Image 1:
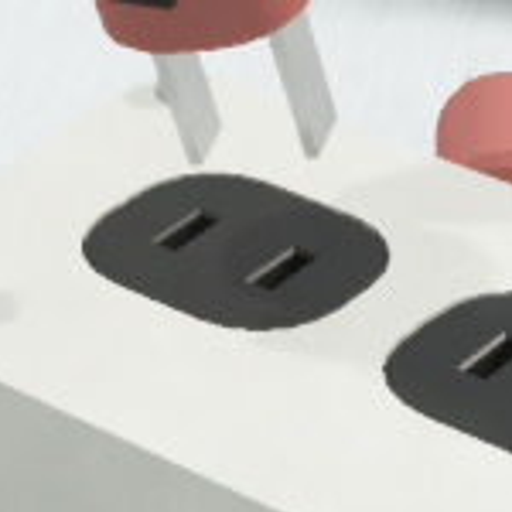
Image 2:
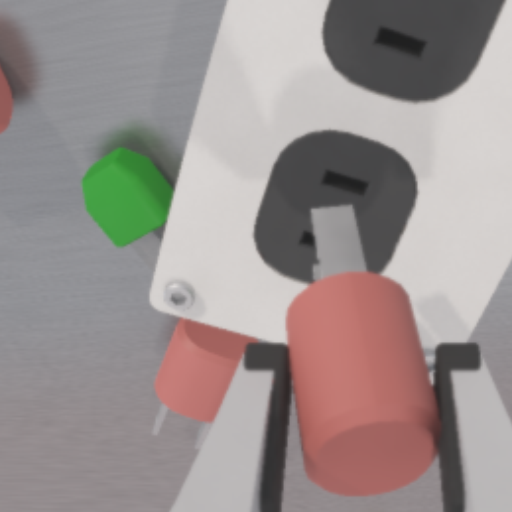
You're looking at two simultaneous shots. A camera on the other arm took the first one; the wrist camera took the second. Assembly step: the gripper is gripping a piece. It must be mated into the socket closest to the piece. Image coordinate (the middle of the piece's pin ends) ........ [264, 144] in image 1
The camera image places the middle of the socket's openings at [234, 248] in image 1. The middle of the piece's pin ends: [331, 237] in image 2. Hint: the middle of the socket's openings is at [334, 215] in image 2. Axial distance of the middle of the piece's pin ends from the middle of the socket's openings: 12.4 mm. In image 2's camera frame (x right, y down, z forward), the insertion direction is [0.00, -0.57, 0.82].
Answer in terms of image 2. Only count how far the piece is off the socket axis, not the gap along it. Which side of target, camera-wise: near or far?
Near.
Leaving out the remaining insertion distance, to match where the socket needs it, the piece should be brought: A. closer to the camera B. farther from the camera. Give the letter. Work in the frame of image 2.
B
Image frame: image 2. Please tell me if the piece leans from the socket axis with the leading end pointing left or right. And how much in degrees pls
Left, 10°
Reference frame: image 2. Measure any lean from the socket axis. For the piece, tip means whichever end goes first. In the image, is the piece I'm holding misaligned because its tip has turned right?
No
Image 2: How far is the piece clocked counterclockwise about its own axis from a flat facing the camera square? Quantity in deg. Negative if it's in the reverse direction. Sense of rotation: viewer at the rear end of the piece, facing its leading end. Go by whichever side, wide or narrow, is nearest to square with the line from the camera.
-7
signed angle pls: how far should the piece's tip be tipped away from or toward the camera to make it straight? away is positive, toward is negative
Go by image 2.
+13°
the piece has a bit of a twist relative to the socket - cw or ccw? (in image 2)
ccw
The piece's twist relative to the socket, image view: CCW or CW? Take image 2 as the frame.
CCW
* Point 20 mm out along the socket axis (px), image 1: [234, 69]
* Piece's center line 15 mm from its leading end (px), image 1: [222, 15]
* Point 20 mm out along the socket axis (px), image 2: [330, 282]
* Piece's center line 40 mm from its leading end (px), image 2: [374, 460]
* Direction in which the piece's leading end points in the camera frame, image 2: [-0.16, -0.74, 0.65]
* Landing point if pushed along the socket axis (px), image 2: [334, 198]
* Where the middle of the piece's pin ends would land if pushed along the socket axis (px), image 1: [263, 253]
